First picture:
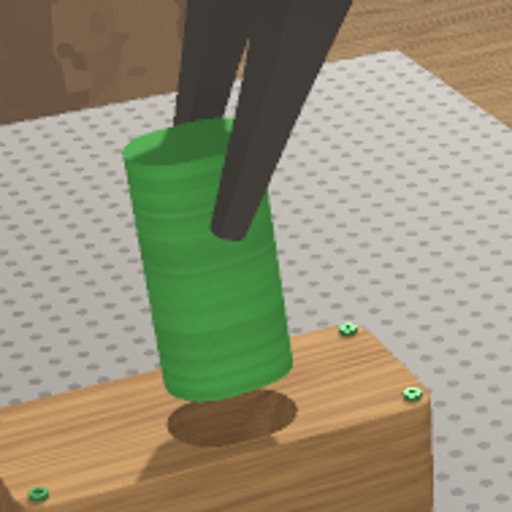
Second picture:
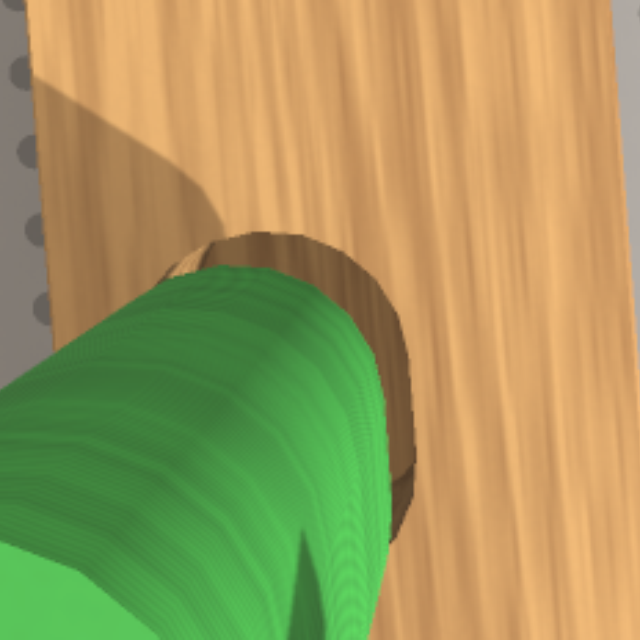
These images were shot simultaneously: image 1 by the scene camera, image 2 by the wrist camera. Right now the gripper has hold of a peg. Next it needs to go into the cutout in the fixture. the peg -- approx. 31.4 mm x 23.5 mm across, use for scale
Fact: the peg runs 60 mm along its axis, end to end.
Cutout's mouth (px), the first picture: (232, 417)
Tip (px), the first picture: (229, 373)
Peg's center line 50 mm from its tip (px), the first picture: (197, 181)
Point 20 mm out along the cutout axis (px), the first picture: (226, 345)
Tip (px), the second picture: (233, 470)
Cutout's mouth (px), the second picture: (270, 418)
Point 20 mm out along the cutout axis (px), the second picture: (208, 509)
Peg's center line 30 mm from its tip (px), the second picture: (128, 631)
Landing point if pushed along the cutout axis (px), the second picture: (269, 418)
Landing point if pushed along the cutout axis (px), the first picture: (232, 417)
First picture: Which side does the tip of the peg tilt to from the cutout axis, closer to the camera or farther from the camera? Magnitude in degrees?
Closer, 2°
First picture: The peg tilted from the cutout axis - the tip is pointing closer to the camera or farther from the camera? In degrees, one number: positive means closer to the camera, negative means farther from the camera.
2
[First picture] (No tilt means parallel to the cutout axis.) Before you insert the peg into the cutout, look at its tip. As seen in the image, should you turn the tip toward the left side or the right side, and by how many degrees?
The left side, 4 degrees
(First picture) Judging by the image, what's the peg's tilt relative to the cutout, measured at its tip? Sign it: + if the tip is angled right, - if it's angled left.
4°
